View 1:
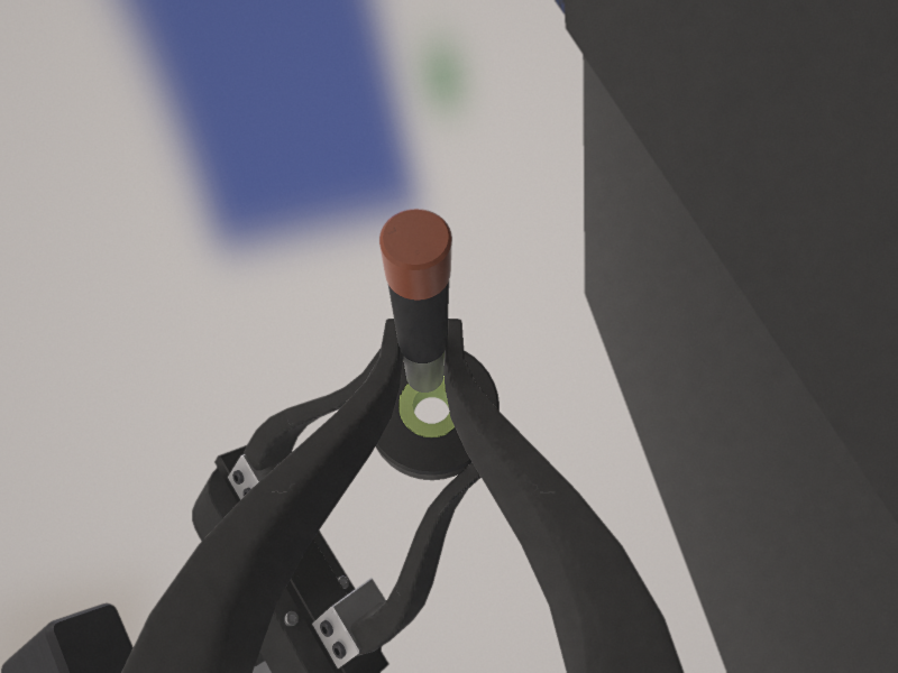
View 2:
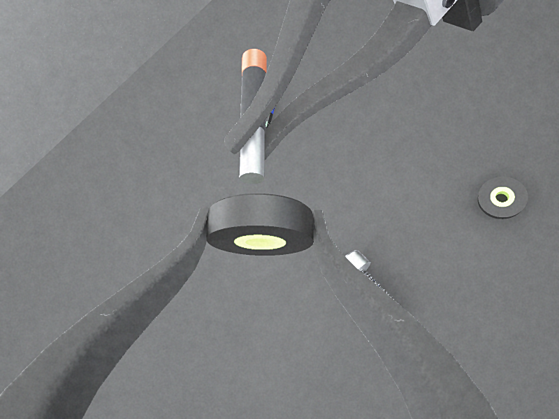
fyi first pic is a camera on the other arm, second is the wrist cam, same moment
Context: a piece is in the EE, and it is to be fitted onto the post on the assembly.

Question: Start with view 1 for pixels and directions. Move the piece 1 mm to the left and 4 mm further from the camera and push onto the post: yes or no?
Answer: Yes. It's already straight, so go ahead.
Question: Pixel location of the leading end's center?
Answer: [431, 404]
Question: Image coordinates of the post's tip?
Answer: [425, 374]
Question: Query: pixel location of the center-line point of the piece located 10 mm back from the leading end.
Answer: [432, 413]
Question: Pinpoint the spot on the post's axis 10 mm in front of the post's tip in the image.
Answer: [425, 387]
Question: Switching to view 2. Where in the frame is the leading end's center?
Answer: [261, 213]
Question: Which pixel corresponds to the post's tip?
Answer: [251, 178]
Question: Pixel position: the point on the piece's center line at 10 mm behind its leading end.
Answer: [260, 239]
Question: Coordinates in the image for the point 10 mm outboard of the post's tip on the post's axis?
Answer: [251, 202]
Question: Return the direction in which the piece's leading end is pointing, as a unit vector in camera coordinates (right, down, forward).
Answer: [0.02, -0.92, 0.38]
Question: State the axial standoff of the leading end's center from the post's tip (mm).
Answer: 15
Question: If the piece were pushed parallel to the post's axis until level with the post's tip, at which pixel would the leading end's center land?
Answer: [261, 177]
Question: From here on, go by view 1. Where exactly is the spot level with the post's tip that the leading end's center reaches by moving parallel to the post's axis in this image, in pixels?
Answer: [430, 387]
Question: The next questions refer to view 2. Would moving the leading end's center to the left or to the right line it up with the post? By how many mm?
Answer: 4 mm left
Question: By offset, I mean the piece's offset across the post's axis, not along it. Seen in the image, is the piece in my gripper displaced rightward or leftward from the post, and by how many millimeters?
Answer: Rightward, 4 mm
